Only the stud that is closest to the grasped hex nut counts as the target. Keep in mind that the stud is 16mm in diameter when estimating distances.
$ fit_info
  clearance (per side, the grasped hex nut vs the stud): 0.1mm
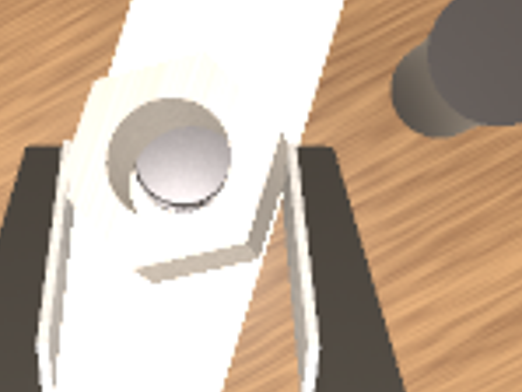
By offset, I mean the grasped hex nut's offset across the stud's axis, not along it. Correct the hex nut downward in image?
No
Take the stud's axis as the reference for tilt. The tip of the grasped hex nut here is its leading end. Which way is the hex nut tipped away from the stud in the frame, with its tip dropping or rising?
dropping
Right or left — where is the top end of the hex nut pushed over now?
It is pushed over to the left.
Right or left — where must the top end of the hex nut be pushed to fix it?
It must be pushed to the right.
